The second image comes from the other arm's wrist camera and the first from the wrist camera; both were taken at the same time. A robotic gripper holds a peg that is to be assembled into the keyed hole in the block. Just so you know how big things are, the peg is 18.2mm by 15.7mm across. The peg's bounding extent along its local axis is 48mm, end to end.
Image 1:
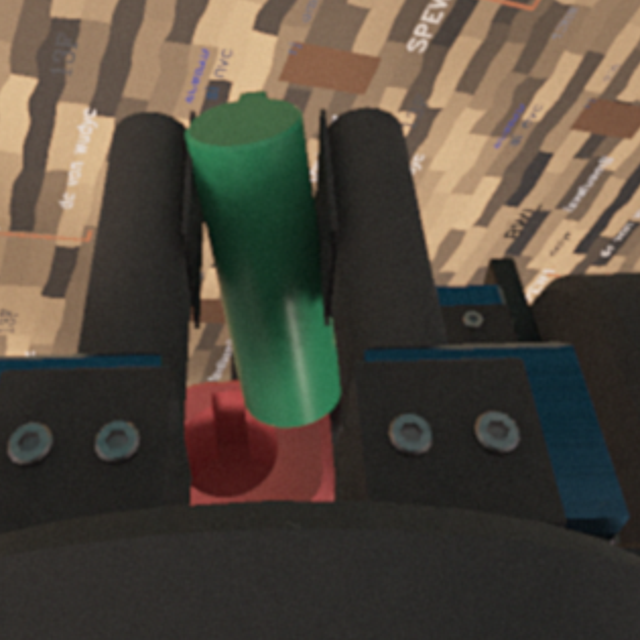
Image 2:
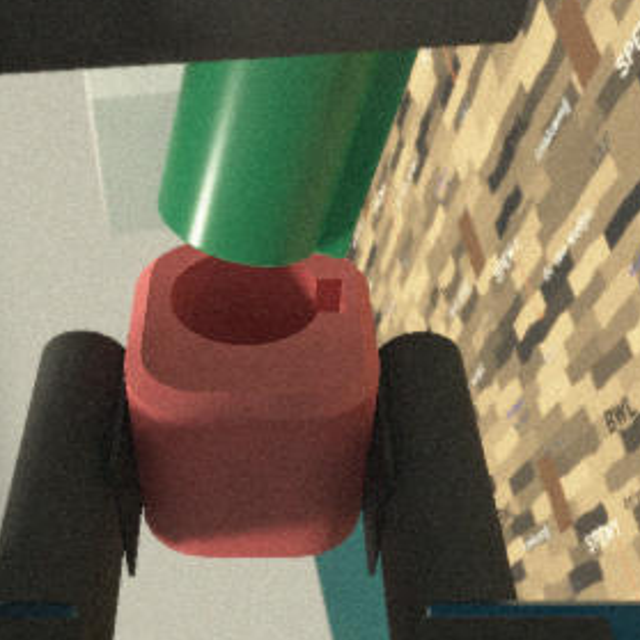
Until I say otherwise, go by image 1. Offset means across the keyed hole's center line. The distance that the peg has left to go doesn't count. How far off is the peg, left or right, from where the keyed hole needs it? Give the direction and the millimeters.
11.6 mm right
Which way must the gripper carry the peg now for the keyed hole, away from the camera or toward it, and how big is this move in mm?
Away from the camera, 1.4 mm.
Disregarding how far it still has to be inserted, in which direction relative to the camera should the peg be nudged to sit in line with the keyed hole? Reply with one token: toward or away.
away
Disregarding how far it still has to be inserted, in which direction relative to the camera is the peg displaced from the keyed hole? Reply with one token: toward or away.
toward
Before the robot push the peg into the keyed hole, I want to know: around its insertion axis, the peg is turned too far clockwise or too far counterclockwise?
Too far clockwise
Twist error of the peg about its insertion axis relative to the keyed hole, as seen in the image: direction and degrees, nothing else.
clockwise 6°
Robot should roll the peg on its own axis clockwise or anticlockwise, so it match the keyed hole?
anticlockwise
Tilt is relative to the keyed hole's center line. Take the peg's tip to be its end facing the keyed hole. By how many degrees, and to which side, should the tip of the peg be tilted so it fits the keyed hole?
5° to the left
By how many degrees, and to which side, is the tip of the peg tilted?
5° to the right
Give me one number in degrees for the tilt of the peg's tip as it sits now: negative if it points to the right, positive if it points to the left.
-5°
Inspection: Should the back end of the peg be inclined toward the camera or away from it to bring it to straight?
The back end should be inclined 14° toward the camera.
